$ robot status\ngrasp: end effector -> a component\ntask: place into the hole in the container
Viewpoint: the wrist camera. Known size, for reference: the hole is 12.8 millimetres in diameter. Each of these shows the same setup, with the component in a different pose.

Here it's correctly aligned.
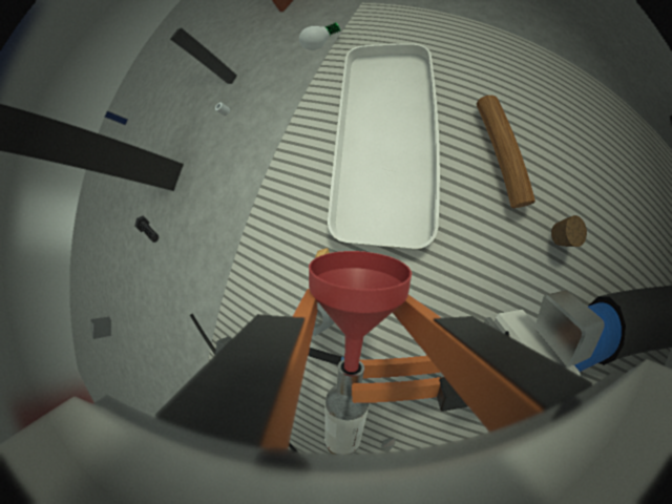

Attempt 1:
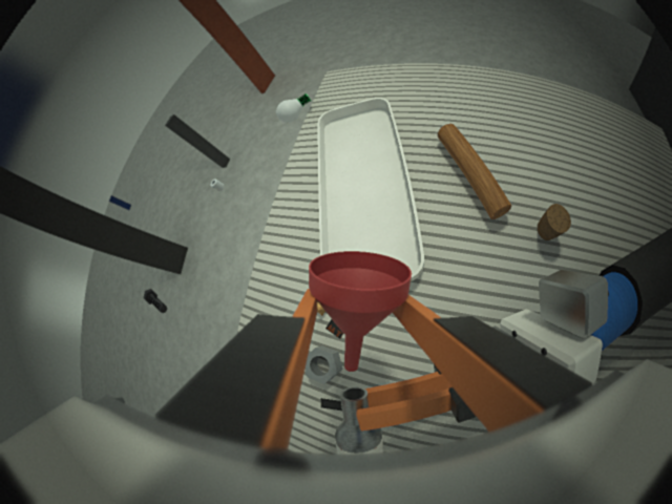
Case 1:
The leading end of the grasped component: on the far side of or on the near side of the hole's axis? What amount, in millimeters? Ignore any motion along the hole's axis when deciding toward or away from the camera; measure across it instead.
far side, 11 mm

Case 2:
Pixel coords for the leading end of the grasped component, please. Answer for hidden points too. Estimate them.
(351, 367)

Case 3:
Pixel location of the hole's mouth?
(353, 393)

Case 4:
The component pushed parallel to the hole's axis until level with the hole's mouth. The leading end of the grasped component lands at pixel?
(353, 384)

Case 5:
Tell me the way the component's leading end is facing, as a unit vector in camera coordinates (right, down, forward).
[-0.04, 0.95, 0.31]

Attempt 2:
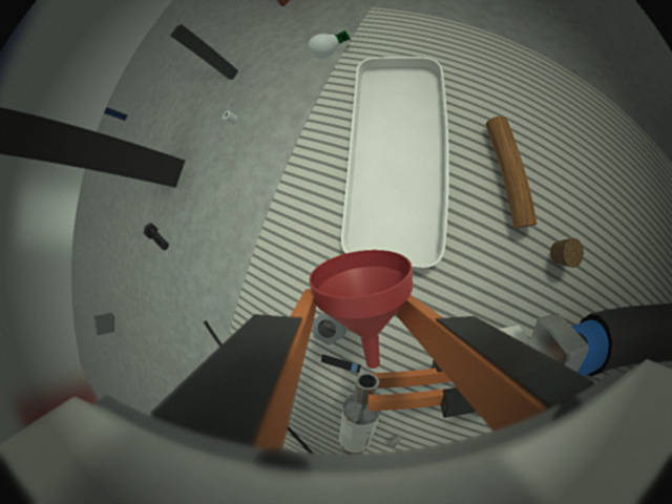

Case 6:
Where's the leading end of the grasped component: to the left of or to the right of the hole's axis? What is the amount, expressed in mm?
right, 1 mm

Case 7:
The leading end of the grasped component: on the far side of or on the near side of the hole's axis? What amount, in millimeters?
near side, 6 mm

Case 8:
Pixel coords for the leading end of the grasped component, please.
(373, 363)

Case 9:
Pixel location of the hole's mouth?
(367, 381)

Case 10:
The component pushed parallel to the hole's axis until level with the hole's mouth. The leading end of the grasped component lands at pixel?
(368, 387)

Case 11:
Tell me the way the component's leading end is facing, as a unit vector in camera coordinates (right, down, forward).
[0.18, 0.92, 0.35]

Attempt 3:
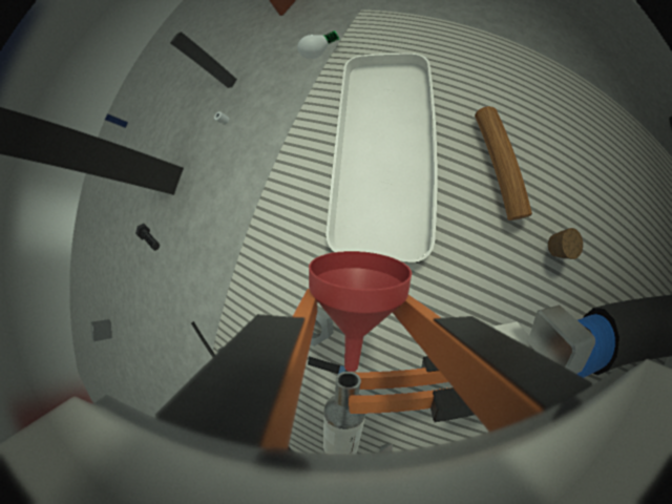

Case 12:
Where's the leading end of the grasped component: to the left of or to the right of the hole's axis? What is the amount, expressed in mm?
right, 1 mm

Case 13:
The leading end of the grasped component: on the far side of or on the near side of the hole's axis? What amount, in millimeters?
0 mm

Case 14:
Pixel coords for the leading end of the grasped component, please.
(351, 367)

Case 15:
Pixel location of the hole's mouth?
(348, 380)

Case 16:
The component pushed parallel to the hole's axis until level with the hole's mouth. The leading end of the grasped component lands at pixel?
(349, 380)

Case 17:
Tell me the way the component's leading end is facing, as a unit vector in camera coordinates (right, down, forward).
[-0.04, 0.95, 0.31]

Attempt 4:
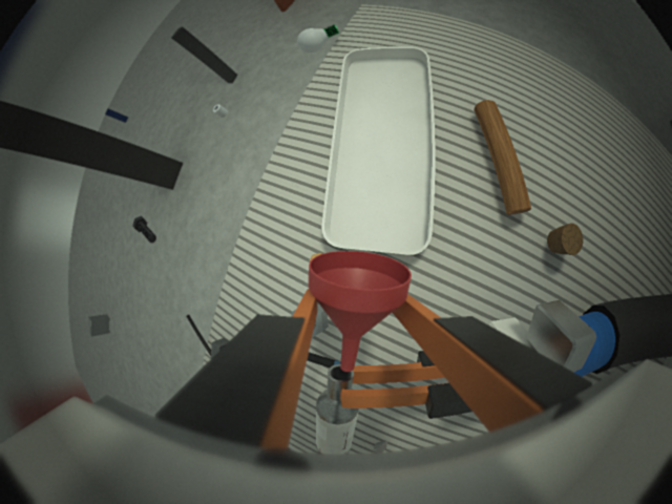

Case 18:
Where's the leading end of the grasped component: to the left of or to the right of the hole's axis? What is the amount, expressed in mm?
right, 4 mm

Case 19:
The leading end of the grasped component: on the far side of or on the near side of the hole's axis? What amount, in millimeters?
far side, 1 mm

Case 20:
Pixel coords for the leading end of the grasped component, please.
(347, 366)

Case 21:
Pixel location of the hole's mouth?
(340, 373)

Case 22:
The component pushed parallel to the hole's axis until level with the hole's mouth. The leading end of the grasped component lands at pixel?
(346, 372)

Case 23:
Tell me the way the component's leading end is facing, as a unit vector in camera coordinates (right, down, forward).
[-0.07, 0.95, 0.31]

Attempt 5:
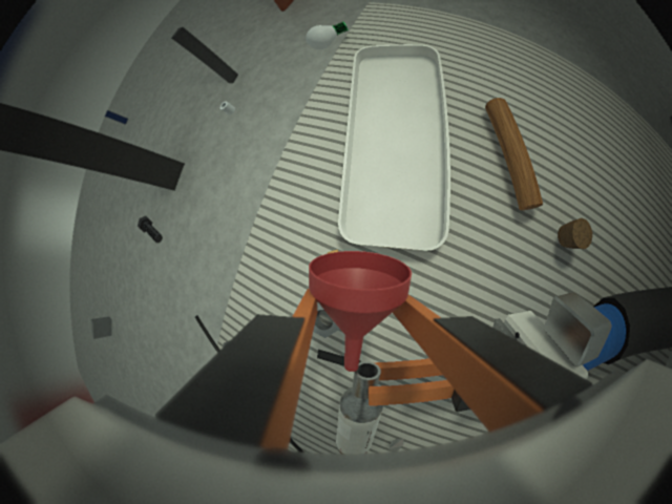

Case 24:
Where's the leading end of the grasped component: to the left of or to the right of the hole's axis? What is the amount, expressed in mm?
left, 10 mm

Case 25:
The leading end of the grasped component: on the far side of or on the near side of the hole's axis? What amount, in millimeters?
0 mm

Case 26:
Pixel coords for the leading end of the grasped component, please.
(351, 367)

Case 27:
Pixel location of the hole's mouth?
(367, 370)

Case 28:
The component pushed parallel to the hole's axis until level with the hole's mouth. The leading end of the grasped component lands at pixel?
(351, 368)

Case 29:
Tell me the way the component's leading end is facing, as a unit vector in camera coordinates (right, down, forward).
[-0.04, 0.95, 0.31]

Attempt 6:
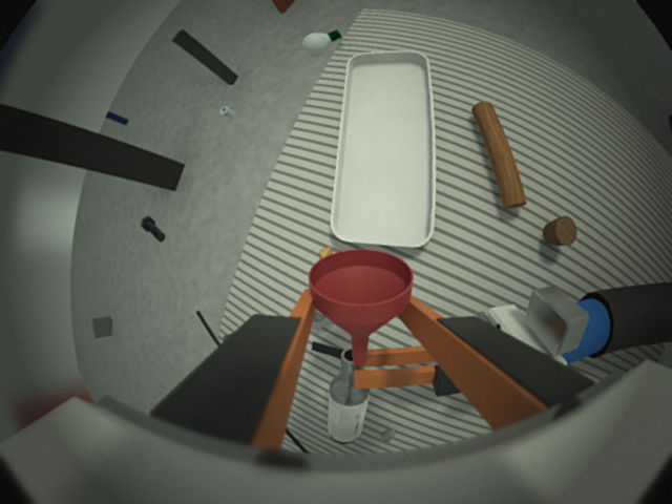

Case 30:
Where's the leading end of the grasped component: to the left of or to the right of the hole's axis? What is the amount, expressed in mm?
right, 4 mm

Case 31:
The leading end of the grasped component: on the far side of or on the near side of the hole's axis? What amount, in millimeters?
near side, 8 mm

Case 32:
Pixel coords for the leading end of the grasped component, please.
(359, 360)

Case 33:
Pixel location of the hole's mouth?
(353, 355)

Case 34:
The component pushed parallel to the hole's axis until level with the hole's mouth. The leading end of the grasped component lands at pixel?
(359, 363)

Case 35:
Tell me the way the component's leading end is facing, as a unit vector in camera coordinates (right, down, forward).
[0.05, 0.89, 0.44]
